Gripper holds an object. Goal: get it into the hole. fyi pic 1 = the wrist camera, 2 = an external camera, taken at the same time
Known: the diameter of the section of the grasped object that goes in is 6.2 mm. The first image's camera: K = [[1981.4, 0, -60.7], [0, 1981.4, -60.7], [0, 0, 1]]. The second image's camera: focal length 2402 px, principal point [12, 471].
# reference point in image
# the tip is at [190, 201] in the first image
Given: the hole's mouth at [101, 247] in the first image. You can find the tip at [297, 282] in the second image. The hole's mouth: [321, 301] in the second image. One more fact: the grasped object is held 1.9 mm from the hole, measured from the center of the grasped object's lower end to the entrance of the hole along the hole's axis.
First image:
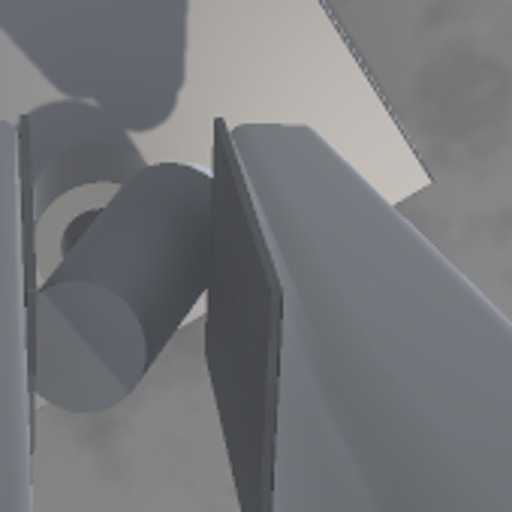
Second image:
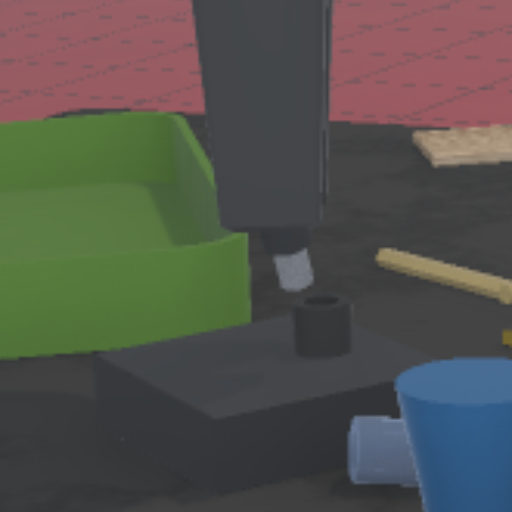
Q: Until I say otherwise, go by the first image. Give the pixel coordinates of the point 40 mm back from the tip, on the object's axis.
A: [84, 341]
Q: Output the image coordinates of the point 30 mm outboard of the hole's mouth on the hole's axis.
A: [125, 425]
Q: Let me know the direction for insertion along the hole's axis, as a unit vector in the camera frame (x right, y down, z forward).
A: [0.03, -0.24, 0.97]
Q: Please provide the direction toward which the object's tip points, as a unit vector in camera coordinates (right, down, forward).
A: [0.28, -0.08, 0.96]
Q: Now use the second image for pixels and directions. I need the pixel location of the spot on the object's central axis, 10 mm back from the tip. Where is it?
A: [286, 236]
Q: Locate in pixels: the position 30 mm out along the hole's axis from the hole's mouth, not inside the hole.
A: [315, 141]
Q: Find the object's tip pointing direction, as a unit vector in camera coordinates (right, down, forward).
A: [0.26, 0.81, 0.52]
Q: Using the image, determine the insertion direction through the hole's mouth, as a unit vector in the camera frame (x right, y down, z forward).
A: [0.08, 0.94, 0.33]
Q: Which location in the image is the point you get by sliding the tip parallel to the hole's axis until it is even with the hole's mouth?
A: [297, 292]
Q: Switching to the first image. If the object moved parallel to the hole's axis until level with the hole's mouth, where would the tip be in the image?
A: [188, 192]
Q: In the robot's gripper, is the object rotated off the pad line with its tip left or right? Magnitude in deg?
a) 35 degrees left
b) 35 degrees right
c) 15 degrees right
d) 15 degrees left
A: c
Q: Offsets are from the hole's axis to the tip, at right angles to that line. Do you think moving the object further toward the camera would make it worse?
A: Yes
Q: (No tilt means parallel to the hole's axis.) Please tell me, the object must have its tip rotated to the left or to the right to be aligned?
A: To the left.
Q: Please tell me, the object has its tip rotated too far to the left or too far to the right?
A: Too far to the right.
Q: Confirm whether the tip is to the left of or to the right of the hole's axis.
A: Right
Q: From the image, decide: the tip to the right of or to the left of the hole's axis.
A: Right
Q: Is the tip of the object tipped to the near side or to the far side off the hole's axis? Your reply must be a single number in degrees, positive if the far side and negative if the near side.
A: +12
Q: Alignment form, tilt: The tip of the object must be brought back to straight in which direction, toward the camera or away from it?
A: The tip must be brought back 12° toward the camera.
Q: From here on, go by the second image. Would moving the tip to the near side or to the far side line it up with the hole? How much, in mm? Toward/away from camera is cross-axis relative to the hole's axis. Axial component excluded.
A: Near side, 7.0 mm
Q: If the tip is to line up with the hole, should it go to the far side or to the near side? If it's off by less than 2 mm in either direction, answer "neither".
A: Near side
